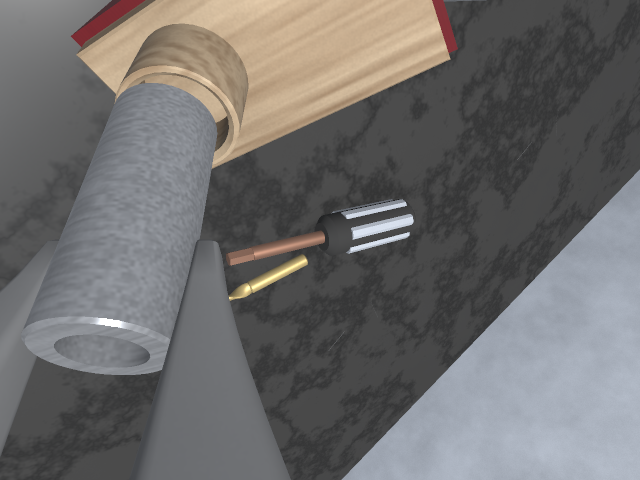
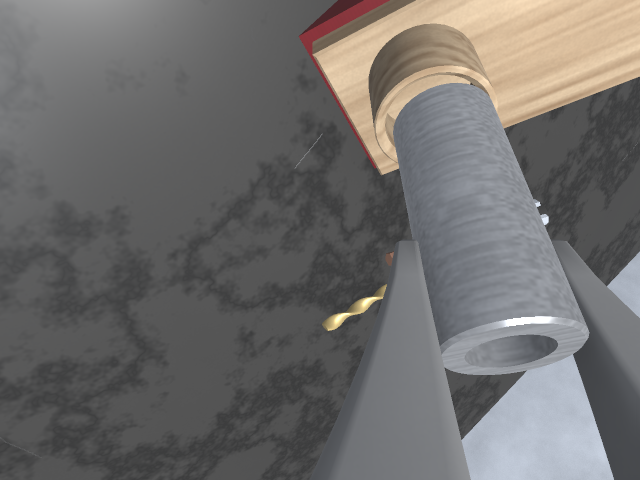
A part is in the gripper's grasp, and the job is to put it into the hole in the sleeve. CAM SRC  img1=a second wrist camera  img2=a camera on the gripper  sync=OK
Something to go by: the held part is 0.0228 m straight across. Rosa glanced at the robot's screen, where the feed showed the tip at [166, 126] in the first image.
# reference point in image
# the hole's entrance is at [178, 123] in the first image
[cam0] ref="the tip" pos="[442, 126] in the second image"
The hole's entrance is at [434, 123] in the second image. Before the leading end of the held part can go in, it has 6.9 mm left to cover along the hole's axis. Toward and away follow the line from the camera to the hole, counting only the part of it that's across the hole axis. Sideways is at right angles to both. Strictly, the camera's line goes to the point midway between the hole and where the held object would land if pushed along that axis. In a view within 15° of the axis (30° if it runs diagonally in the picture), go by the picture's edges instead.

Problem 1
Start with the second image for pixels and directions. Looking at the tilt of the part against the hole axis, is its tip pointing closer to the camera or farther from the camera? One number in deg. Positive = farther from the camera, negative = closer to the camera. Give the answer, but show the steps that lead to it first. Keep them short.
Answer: If it were straight, the part would be seen about 38° from end-on
It's seen about 42° from end-on
Its tail end leans 42 - 38 = 4° farther from the camera, so its tip points closer to the camera
Answer: -4
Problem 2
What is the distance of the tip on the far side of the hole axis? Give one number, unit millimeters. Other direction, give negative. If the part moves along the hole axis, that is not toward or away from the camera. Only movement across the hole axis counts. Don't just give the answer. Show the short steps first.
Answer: The second image: tip at [442, 126], hole at [434, 123]
The first image: tip at [166, 126], hole at [178, 123]
Let g be the gap along the axis, d the offset away from the second image's camera, and s the offset to the right in the second image
s ≈ 1.5 mm
In the second image it looks 1.2 mm out along the axis: 0.61 g + 0.79 d - 0.01 s = 1.2
In the first image it looks -2.2 mm across the axis (right is positive): 0.81 d + 0.59 s = -2.2
Solving: g = 6.9 mm, d = -3.8 mm
Answer: -3.8
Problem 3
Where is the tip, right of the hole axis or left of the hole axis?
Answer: right
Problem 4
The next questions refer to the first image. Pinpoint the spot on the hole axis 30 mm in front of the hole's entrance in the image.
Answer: [147, 212]
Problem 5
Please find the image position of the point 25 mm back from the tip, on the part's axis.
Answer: [143, 210]
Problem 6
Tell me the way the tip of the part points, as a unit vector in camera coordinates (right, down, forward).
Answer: [-0.03, -0.81, 0.58]
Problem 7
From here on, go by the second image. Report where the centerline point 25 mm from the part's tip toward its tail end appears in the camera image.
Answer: [467, 210]
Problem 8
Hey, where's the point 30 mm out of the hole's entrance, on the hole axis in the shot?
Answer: [460, 212]
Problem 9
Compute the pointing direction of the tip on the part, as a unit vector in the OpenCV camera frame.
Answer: [-0.03, -0.81, 0.58]
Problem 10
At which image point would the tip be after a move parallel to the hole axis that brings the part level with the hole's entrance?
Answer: [437, 109]
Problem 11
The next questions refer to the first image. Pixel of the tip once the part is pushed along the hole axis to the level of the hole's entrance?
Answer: [173, 109]
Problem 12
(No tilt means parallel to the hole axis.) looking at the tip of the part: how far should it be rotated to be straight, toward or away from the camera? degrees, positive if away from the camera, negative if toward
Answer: +2°
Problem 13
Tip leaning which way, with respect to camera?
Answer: Toward the camera.
